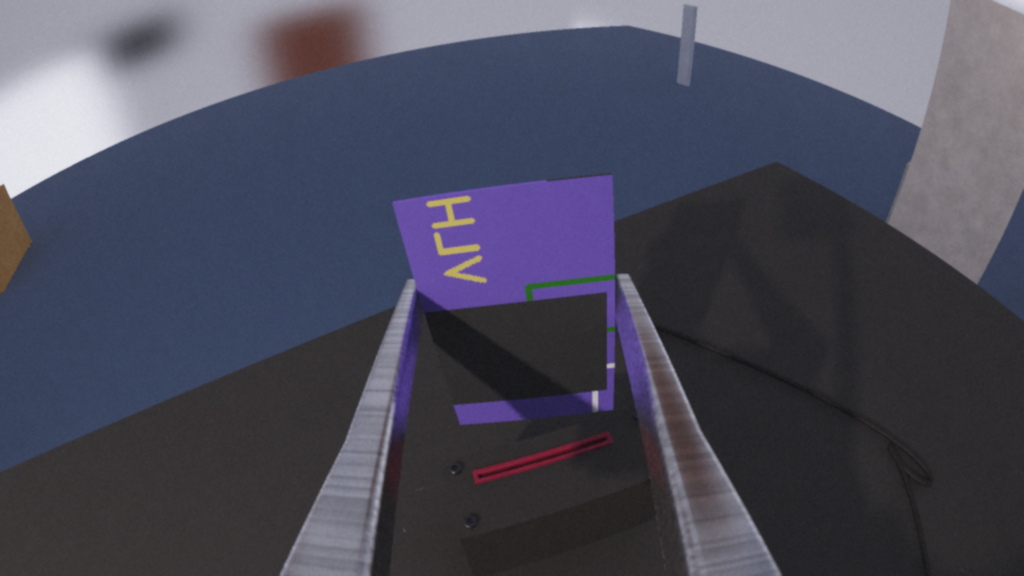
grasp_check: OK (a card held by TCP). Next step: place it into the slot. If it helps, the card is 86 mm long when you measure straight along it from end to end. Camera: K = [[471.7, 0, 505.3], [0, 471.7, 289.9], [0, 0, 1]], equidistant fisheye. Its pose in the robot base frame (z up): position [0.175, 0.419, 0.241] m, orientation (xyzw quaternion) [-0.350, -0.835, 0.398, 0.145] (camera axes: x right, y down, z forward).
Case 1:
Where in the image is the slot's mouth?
(544, 457)
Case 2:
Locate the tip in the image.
(536, 417)
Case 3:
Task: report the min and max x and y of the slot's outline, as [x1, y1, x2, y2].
[478, 436, 607, 477]
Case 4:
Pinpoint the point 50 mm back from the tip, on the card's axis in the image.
(519, 304)
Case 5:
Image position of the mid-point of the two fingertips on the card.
(518, 288)
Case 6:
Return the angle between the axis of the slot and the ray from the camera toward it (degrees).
29.8°
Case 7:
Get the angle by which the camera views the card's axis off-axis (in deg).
39.1°
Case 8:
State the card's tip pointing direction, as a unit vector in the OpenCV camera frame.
[0.14, 0.81, 0.57]
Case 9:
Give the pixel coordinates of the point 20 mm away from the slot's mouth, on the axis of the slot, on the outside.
(546, 430)
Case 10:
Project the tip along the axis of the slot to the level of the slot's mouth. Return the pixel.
(535, 460)
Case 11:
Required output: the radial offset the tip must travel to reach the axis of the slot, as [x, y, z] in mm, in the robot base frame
[-3.5, 1.9, 0.0]
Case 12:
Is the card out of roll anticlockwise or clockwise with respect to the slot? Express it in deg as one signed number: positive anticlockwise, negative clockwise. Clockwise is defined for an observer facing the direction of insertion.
-16.2
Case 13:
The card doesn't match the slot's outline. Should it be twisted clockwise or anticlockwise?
anticlockwise
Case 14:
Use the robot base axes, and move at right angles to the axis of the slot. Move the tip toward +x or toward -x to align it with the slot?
-x
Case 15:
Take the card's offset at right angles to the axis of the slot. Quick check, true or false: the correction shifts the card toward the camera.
False
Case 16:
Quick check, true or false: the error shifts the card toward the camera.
True
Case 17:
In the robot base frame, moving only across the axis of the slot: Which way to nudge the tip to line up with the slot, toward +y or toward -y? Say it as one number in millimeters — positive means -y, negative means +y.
-2
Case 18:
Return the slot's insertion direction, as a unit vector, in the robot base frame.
[0.00, 0.00, -1.00]
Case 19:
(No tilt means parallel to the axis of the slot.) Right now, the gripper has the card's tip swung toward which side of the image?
Right
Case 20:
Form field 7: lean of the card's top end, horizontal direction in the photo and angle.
Left, 6.2°
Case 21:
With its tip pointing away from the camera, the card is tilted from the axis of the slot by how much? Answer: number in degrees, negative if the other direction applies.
-4.0
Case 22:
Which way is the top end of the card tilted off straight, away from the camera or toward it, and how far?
Away from the camera, 4.0 degrees
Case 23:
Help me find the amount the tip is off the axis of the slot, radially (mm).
4 mm
